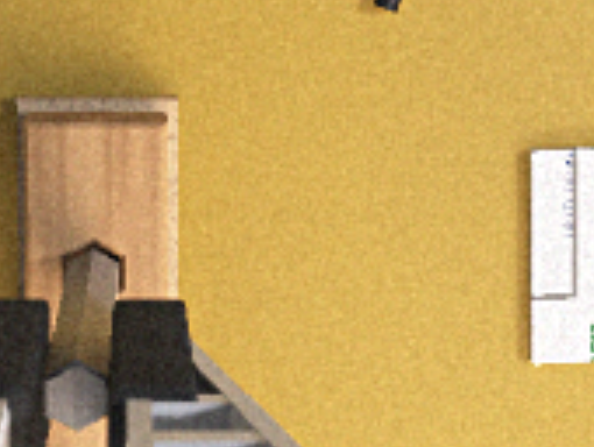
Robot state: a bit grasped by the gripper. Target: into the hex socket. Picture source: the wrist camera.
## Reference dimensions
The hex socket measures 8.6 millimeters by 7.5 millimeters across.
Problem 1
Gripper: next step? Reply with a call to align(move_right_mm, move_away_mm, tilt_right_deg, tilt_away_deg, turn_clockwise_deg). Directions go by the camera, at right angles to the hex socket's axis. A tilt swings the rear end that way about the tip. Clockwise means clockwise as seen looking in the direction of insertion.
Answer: align(-0.1, -0.3, 0, 0, 0)
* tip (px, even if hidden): (93, 275)
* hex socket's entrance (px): (93, 273)
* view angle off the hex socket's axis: 16°
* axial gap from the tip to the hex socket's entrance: 0.2 mm
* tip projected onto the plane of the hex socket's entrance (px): (93, 275)
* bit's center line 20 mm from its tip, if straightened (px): (87, 321)
